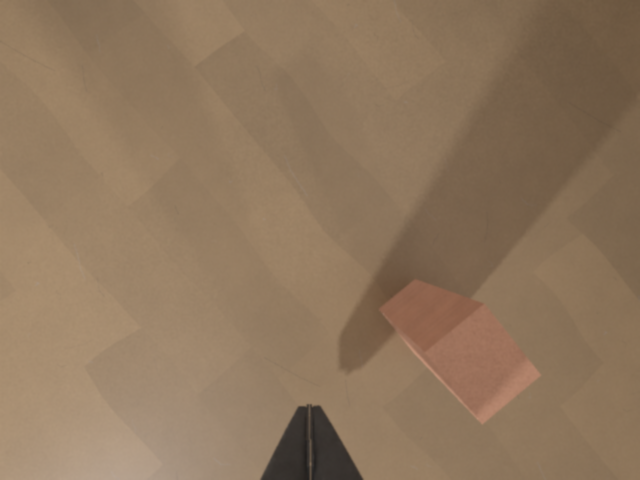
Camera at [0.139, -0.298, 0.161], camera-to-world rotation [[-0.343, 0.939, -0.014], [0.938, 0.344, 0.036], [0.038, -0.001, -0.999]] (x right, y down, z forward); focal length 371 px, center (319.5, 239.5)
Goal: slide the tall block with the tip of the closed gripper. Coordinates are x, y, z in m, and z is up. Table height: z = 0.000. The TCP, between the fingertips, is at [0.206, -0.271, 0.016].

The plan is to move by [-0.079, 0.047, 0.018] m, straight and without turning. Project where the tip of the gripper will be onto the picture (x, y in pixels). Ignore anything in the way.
[511, 280]

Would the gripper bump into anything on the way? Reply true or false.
true

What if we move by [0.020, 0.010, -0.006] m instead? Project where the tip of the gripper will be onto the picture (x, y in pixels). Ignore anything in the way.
[316, 468]
